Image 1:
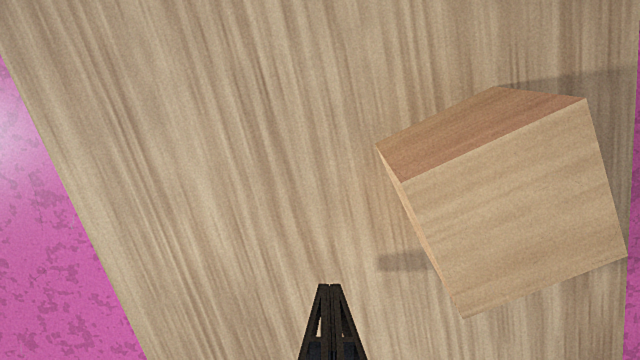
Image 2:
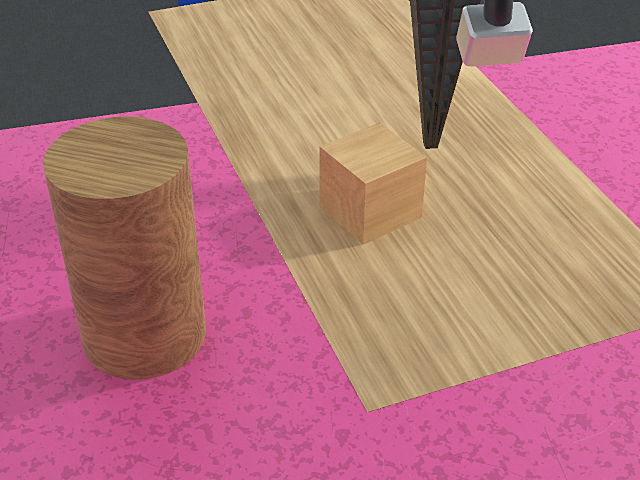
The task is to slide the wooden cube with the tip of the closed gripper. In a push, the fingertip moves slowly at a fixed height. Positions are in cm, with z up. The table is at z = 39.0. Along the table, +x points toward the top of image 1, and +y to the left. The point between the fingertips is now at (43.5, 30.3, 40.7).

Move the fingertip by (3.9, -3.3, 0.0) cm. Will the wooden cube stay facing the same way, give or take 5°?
No

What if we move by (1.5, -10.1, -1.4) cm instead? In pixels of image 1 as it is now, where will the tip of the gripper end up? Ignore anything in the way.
(588, 237)

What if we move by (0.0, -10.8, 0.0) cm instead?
(624, 293)

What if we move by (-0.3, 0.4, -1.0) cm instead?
(318, 282)

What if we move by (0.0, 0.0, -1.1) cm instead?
(328, 274)
